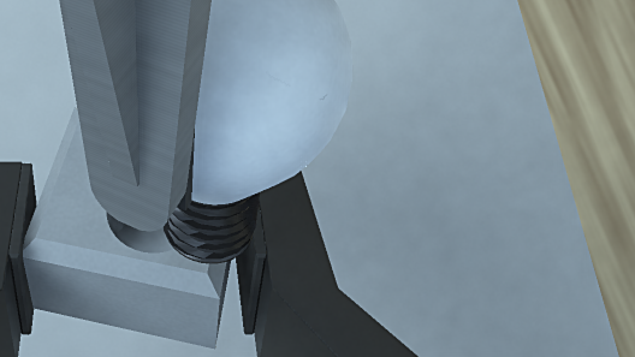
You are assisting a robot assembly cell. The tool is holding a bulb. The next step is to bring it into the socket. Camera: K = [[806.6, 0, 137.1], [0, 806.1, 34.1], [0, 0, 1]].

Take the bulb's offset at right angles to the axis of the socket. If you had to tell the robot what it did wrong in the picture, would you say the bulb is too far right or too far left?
I'd say it's too far right.
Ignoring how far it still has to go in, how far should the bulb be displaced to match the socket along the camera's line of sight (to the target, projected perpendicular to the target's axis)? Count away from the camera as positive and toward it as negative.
+8 mm
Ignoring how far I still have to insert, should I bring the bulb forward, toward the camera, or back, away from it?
I should bring it back.
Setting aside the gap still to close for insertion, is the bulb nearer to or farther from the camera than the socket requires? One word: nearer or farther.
nearer
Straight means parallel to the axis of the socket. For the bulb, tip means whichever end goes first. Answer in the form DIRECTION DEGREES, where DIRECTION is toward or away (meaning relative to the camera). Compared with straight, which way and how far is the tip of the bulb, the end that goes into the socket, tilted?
toward 7
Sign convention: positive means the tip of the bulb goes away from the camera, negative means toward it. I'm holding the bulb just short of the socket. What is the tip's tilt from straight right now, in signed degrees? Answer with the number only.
-7
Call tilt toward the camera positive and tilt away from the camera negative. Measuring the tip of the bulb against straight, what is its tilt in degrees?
+7°
